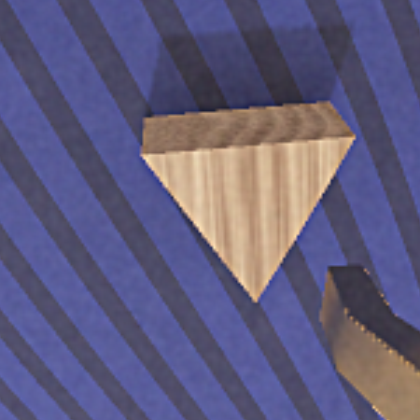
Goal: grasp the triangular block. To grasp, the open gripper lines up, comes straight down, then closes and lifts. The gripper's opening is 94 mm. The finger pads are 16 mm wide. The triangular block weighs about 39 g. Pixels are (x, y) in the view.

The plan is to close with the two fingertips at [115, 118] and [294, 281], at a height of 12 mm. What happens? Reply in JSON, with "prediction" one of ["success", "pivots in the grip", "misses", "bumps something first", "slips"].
{"prediction": "success"}
